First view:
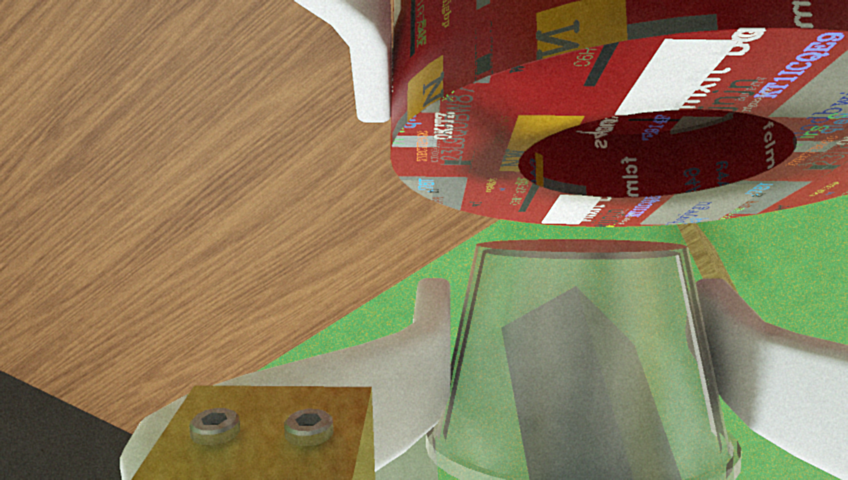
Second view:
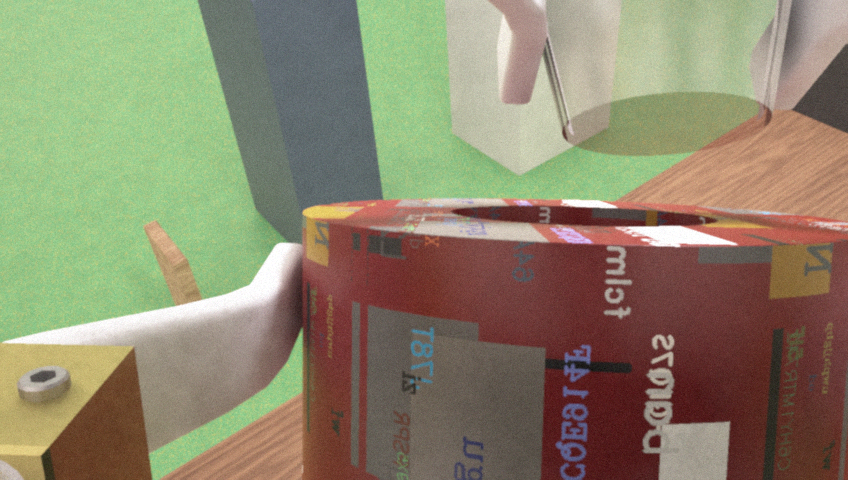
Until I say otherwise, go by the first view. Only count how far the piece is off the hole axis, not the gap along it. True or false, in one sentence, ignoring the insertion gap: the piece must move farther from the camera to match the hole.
True, it must move farther from the camera.
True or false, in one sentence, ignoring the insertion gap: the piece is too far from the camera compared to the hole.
False, it is not too far from the camera.
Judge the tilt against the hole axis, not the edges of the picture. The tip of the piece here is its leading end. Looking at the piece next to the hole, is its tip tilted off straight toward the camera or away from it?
Its tip is tilted off toward the camera.
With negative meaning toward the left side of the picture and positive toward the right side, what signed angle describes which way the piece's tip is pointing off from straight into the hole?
+3°
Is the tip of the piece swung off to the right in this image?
Yes.
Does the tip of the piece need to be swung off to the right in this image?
No.
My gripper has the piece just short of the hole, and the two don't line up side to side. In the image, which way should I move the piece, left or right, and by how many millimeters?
Right, 11.1 mm
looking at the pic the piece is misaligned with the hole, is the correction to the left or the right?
to the right
